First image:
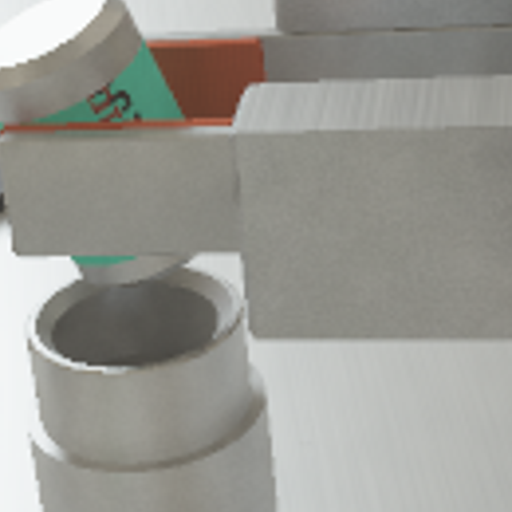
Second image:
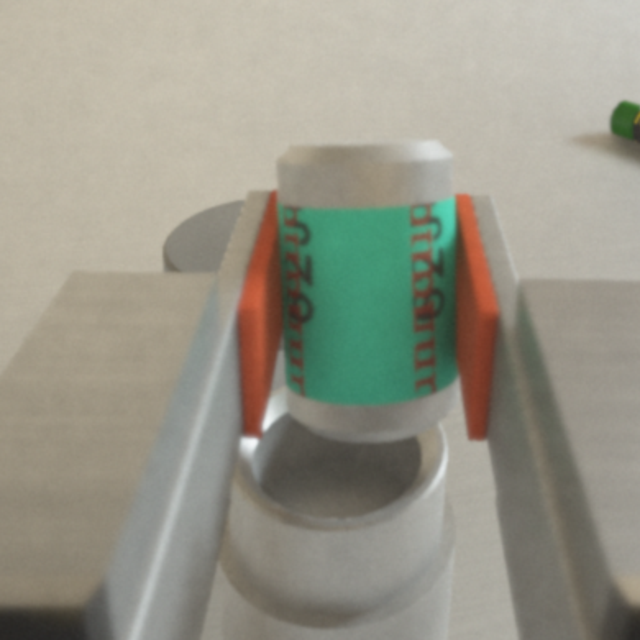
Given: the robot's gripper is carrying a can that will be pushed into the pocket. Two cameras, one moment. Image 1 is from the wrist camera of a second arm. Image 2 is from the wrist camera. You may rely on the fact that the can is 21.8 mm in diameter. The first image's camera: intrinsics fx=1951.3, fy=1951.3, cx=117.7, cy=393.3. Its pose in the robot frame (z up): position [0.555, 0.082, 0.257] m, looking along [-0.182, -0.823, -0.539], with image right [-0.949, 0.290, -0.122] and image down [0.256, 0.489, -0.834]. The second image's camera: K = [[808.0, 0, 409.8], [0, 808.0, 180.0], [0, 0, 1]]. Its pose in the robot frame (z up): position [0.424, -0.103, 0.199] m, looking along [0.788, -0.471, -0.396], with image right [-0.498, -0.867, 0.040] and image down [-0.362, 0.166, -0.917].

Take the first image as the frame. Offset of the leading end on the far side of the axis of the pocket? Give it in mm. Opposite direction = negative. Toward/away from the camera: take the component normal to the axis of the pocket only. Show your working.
The first image: leading end at (157, 247), pocket at (133, 313)
The second image: leading end at (373, 413), pocket at (337, 441)
Let g be the gap along the axis, d the offset away from the first image's camera, and s the offset to the right in the first image
s ≈ 4.4 mm
In the first image it looks 8.4 mm out along the axis: 0.86 g + 0.5 d = 8.4
In the second image it looks 4.6 mm across the axis (right is positive): 0.98 d + 0.2 s = 4.6
Solving: g = 7.6 mm, d = 3.8 mm
Final answer: 3.8
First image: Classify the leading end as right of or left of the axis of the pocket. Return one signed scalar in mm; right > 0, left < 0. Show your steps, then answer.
Leading end at (157, 247), pocket at (133, 313)
Gap along the axis ≈ 7.6 mm
Pushed straight in, it lands at (163, 295)
Its miss has a component of 32.5 px right
Scale that way ≈ 7.34 px/mm
Offset = 32.5 / 7.34 = 4.4 mm
Final answer: 4.4
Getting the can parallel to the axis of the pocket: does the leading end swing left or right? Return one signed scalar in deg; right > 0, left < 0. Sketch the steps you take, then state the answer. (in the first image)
Leading end at (157, 247)
30 mm back along its center line: (57, 60)
If it were straight, that would be at (131, 40)
The difference has a component of 75.6 px left
At about 7.87 px/mm, that's 75.6 / 7.87 = 9.6 mm
Its rear end leans asin(9.6 / 30) = 19° that way, so its leading end points right
Final answer: -19
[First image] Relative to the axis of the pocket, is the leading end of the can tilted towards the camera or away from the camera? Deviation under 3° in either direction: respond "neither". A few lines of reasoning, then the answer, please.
If it were straight, the can would be seen about 62° from end-on
It's seen about 64° from end-on
Its rear end leans 64 - 62 = 2° away from the camera, so its leading end points towards the camera
Final answer: neither
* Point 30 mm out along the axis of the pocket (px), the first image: (105, 111)
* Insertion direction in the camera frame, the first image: [0.12, 0.83, 0.54]
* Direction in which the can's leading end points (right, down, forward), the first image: [0.43, 0.76, 0.49]
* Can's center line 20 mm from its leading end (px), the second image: (368, 259)
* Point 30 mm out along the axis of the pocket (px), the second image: (338, 245)
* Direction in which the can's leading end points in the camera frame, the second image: [0.03, 1.00, 0.09]
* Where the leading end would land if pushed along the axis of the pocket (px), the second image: (372, 460)
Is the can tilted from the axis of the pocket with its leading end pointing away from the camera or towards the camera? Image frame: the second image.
Towards
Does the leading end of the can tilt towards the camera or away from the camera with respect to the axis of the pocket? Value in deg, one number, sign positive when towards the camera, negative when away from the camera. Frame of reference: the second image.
19
